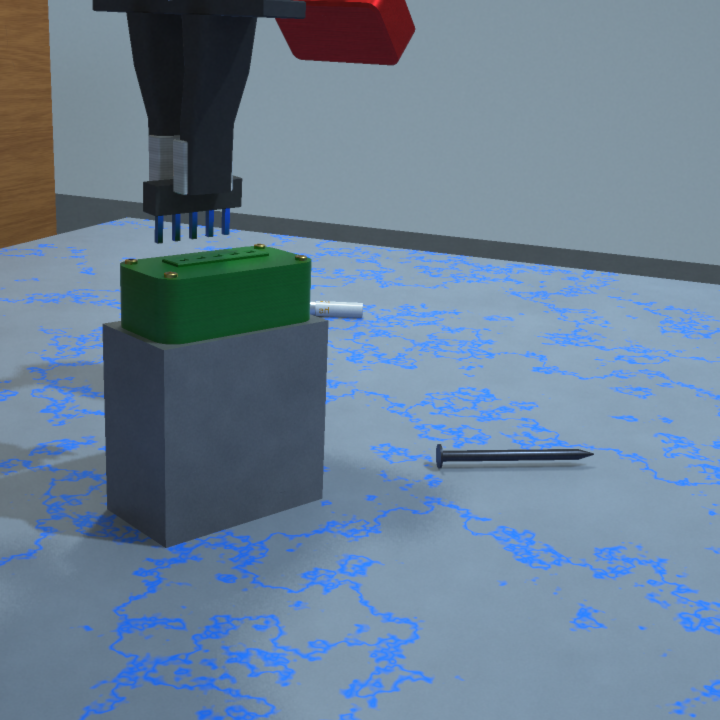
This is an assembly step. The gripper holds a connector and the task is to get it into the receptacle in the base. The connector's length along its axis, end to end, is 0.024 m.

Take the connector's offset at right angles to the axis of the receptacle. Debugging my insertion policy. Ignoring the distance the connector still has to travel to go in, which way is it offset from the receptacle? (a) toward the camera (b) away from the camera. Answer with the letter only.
b
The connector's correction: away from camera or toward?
Toward the camera.
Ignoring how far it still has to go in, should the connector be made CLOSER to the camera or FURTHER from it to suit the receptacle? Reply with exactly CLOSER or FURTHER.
CLOSER
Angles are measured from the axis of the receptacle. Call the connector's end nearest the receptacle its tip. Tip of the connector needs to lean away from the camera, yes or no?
No
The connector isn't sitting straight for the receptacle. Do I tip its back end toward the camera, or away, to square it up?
Away
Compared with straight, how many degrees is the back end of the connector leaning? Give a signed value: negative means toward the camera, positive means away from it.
-3.4°
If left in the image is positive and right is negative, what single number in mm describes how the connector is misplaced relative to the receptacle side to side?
+9.5 mm
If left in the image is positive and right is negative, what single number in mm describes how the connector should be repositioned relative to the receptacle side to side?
-9.5 mm
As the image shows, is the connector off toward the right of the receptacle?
No
